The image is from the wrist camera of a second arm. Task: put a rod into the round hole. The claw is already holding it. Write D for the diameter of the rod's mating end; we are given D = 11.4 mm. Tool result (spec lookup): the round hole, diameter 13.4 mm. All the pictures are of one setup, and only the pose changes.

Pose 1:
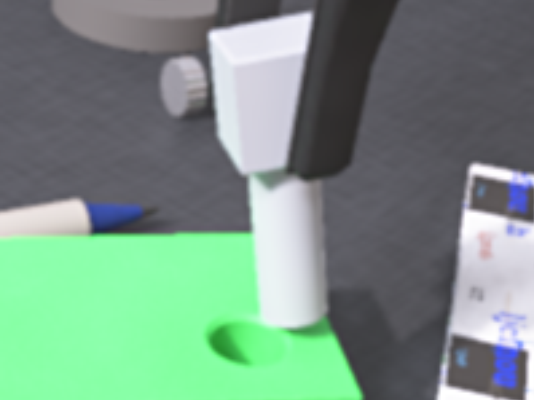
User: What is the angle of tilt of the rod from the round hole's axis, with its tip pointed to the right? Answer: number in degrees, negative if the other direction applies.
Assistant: 14
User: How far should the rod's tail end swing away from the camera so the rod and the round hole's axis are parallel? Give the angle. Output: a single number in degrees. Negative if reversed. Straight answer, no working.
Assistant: -5
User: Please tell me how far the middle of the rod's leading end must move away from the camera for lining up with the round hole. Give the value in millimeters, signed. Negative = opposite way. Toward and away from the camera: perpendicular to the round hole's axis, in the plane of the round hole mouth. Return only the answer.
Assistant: -5.2
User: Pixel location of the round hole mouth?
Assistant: (248, 339)
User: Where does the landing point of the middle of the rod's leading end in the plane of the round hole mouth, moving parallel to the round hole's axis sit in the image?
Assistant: (289, 329)
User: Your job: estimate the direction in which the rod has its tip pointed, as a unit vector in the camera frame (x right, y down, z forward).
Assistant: [0.15, 0.81, 0.56]

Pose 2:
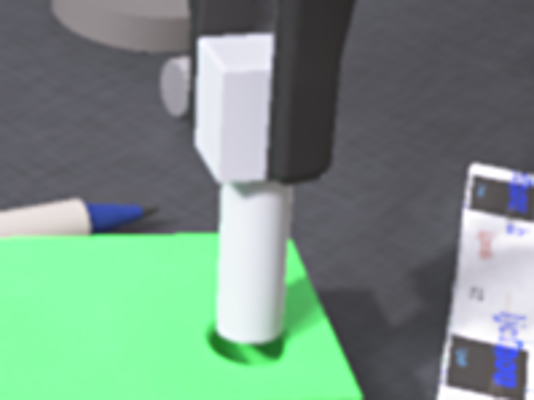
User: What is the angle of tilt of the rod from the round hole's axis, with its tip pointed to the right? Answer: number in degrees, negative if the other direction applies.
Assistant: 6
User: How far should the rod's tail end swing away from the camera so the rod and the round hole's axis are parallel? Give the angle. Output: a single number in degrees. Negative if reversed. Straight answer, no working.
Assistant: -8
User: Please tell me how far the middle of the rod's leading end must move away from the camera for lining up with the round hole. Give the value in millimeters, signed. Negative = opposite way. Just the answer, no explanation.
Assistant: -2.0
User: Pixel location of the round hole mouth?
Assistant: (248, 339)
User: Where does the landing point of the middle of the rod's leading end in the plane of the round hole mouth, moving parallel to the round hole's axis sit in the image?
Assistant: (248, 332)
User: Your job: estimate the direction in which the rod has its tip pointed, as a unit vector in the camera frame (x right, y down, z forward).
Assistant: [0.02, 0.83, 0.56]

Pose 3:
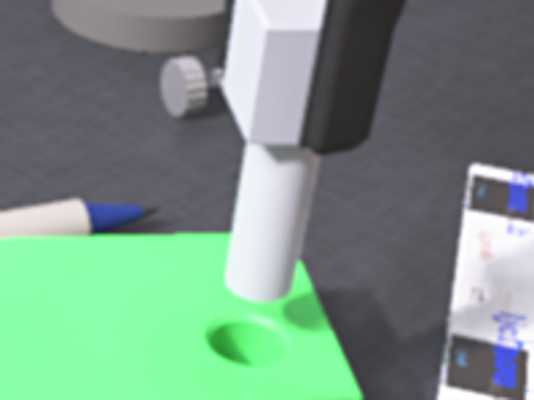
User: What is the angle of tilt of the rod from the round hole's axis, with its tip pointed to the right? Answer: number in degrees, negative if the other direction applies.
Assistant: 0
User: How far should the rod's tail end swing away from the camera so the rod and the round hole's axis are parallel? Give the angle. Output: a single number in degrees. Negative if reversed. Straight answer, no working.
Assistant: 0
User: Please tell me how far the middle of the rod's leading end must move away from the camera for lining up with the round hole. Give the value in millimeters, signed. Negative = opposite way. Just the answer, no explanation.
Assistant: 0.0
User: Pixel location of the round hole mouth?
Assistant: (248, 339)
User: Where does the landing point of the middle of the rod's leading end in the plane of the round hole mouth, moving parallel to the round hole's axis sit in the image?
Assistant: (248, 339)
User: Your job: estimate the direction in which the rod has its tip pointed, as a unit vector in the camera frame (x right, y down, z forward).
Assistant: [-0.07, 0.74, 0.67]

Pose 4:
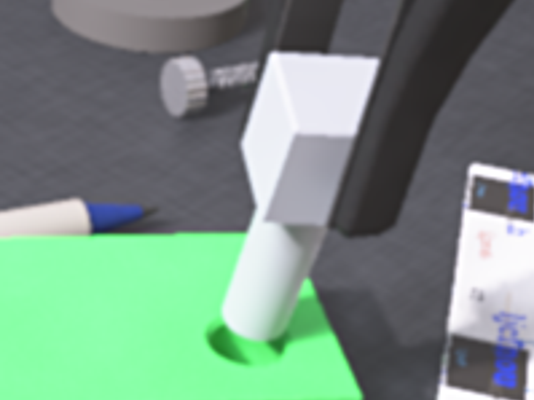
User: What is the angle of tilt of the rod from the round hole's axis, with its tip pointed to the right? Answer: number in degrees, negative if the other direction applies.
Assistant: -7
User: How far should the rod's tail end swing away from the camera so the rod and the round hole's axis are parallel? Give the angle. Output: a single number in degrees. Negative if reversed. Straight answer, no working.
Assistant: 11
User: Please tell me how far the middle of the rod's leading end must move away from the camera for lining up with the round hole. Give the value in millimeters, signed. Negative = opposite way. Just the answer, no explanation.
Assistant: -1.9
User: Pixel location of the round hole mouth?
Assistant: (248, 339)
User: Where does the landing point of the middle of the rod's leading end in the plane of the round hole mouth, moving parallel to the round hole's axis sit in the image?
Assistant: (251, 333)
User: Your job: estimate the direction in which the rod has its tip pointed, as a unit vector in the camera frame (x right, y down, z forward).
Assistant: [-0.15, 0.57, 0.81]

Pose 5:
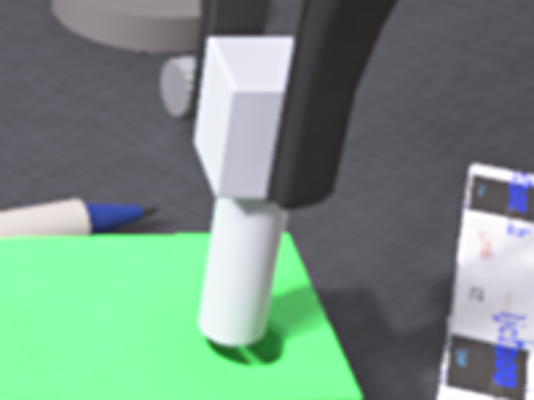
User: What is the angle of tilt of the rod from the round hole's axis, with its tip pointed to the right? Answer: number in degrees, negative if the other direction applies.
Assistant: 0
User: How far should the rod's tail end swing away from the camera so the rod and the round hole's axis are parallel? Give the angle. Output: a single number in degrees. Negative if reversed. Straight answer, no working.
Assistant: 0
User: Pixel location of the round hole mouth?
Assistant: (248, 339)
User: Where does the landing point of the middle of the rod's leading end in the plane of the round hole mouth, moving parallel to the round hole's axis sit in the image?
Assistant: (229, 337)
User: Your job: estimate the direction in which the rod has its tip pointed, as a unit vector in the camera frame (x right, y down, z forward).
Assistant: [-0.07, 0.74, 0.67]

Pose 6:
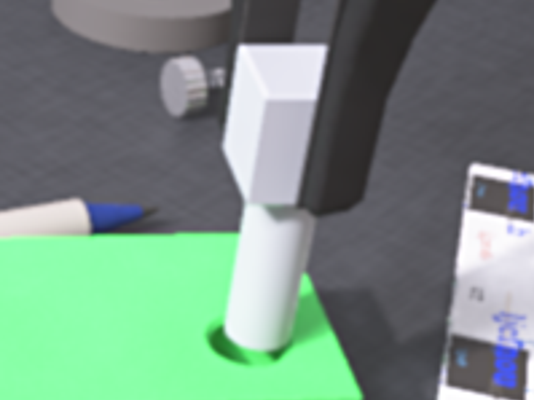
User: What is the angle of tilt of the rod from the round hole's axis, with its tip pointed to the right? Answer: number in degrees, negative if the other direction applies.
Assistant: 0
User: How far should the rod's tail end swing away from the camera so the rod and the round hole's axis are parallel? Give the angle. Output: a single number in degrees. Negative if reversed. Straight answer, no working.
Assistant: 0
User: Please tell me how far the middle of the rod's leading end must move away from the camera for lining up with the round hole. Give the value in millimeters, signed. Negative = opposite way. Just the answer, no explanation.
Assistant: -1.0
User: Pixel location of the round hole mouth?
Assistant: (248, 339)
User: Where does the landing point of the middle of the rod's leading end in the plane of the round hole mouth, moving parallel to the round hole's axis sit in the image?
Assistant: (256, 337)
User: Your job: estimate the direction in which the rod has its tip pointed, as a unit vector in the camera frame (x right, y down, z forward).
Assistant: [-0.07, 0.74, 0.67]

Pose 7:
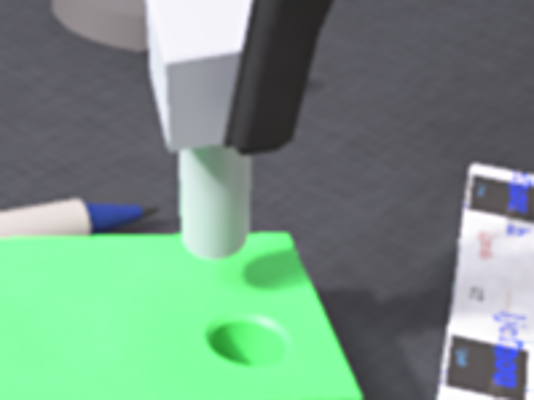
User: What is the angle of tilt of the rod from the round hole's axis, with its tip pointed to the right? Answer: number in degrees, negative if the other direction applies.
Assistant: 5
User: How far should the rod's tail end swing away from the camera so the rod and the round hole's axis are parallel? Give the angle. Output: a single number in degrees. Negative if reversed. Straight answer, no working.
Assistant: 18
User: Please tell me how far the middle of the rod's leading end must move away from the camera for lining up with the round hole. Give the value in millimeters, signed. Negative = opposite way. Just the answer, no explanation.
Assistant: -10.4
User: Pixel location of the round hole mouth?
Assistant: (248, 339)
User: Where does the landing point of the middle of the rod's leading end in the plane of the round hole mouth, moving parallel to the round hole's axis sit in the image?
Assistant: (205, 297)
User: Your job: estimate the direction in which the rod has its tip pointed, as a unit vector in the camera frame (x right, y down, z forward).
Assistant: [0.08, 0.51, 0.86]

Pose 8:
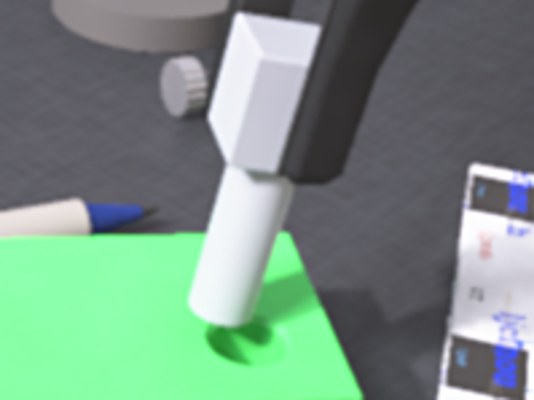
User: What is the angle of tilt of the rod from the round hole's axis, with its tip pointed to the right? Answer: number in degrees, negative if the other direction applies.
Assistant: -7
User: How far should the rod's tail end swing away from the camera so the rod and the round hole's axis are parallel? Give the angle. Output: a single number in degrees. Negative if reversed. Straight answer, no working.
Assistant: -5
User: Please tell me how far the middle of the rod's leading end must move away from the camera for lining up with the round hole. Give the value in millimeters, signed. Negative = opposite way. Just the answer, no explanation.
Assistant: -3.2
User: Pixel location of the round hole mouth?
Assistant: (248, 339)
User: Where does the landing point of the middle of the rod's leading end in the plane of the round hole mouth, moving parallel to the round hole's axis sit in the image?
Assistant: (218, 323)
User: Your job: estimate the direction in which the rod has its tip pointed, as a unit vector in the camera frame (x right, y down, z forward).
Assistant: [-0.20, 0.76, 0.61]
